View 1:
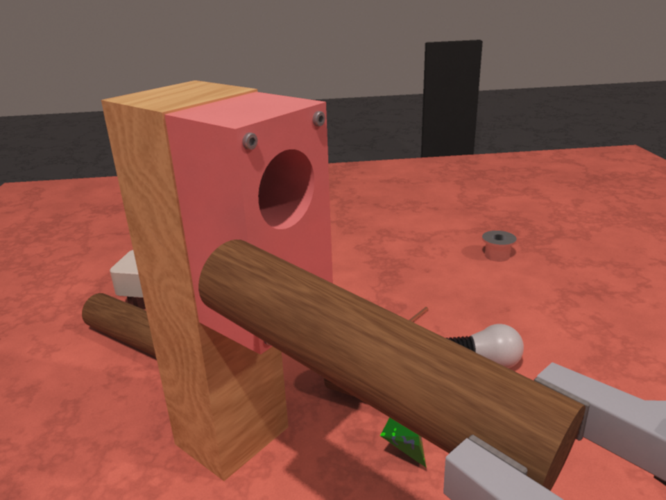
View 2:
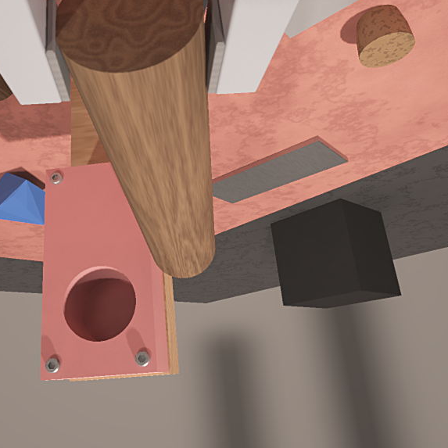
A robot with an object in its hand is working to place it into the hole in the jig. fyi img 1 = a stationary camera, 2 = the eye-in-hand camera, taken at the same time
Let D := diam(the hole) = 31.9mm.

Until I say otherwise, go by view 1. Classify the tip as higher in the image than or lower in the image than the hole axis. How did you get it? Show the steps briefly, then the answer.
Tip at (228, 274), hole at (287, 189)
Gap along the axis ≈ 4.9 mm
Pushed straight in, it lands at (219, 270)
Its miss has a component of 98.8 px down in the image
Scale that way ≈ 2.65 px/mm
Offset = 98.8 / 2.65 = 37.3 mm
=> Lower
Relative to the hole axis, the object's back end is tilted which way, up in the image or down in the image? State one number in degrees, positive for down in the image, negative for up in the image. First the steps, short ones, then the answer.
Tip at (228, 274)
50 mm back along its center line: (336, 333)
If it were straight, that would be at (337, 321)
The difference has a component of 12.0 px down in the image
At about 3.26 px/mm, that's 12.0 / 3.26 = 3.7 mm
Its back end leans asin(3.7 / 50) = 4° that way, so its tip points up in the image
=> +4
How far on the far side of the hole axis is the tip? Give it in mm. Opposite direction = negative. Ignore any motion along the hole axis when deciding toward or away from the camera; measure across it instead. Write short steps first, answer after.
View 1: tip at (228, 274), hole at (287, 189)
View 2: tip at (183, 247), hole at (99, 302)
Let g be the gap along the axis, d the offset away from view 1's camera, and s the offset downward in view 1
s ≈ 37.3 mm
In view 1 it looks -12.6 mm out along the axis: 0.75 g + 0.66 d - 0.07 s = -12.6
In view 2 it looks -19.4 mm out along the axis: 0.3 g + 0.95 d - 0.03 s = -19.4
Solving: g = 5.0 mm, d = -20.8 mm
=> -20.8
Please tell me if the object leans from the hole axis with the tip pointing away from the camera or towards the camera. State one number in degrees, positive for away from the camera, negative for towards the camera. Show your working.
If it were straight, the object would be seen about 46° from end-on
It's seen about 49° from end-on
Its back end leans 49 - 46 = 3° away from the camera, so its tip points towards the camera
=> -3
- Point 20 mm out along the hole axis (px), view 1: (326, 200)
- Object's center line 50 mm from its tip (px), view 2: (170, 193)
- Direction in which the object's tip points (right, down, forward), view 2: [0.12, 0.41, 0.90]
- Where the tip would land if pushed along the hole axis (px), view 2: (184, 250)
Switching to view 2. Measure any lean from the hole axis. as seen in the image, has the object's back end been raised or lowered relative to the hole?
it's been raised.
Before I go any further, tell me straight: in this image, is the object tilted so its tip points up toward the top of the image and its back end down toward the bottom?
No
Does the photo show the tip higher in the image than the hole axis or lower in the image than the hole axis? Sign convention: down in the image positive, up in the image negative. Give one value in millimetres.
-21.8
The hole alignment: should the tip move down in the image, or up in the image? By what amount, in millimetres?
Down, 21.8 mm
